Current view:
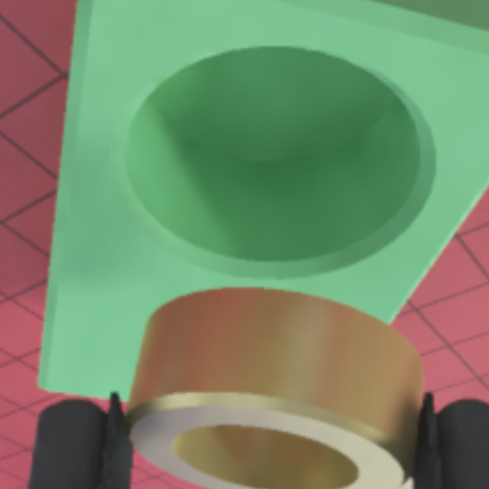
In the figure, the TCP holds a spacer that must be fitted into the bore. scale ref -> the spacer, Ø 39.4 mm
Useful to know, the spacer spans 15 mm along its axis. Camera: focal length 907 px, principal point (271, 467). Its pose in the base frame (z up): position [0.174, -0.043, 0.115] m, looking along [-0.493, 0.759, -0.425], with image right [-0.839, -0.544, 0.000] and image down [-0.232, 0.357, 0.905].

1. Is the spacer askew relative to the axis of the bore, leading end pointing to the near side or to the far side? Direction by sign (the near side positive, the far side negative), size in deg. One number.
6
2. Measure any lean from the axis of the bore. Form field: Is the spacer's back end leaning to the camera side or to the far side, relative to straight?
The back end leans 6° to the far side.
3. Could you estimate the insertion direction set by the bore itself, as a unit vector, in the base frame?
[0.00, 0.00, -1.00]
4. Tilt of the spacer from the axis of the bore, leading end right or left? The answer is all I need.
right
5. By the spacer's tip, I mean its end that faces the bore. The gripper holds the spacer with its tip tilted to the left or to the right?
The tip is tilted to the right.
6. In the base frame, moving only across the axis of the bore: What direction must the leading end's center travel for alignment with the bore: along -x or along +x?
+x
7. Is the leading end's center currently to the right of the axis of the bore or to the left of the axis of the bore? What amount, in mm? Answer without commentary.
1.3 mm right
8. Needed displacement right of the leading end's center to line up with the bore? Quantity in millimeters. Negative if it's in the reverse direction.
-1.3
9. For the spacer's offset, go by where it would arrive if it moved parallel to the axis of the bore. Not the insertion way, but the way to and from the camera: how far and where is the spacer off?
11.1 mm too far from the camera
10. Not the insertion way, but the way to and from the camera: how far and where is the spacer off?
11.1 mm too far from the camera
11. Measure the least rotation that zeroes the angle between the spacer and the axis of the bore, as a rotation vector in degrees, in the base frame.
[10, -4, 0]
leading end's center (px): (282, 361)
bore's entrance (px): (272, 180)
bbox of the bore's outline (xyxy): [124, 58, 421, 271]
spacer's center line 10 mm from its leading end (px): (271, 426)
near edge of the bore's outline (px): (271, 57)
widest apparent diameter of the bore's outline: 298 px
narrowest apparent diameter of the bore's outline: 212 px
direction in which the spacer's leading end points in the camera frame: [0.16, -0.93, 0.32]
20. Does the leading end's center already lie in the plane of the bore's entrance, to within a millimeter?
no
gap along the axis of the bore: 22.7 mm
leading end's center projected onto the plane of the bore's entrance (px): (282, 232)
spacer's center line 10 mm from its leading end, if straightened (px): (283, 424)
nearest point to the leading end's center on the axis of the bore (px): (272, 315)
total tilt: 11 degrees
